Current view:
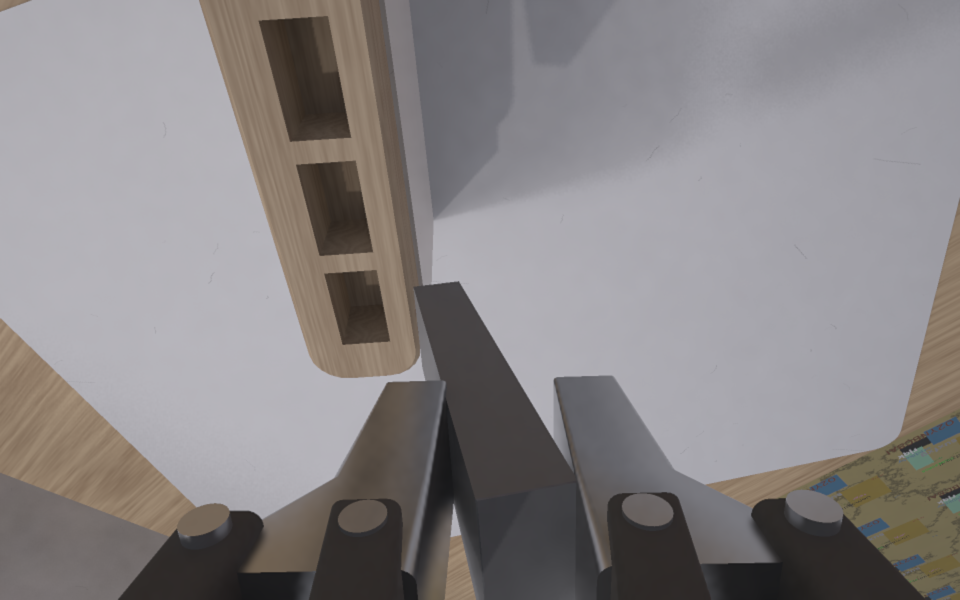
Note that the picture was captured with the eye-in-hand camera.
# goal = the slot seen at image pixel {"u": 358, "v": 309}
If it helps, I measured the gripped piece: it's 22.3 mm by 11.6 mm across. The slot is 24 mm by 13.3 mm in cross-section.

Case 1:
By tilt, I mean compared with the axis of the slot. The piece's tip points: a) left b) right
a
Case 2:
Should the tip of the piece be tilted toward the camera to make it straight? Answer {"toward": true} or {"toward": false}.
{"toward": true}
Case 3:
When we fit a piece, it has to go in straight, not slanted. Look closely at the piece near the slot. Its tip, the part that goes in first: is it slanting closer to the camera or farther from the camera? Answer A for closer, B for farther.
B
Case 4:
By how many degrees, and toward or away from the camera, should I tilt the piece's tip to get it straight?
21 degrees, toward the camera.
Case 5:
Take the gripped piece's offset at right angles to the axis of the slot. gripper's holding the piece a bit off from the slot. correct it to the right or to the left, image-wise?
to the left
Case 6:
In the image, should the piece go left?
Yes
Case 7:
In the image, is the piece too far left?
No
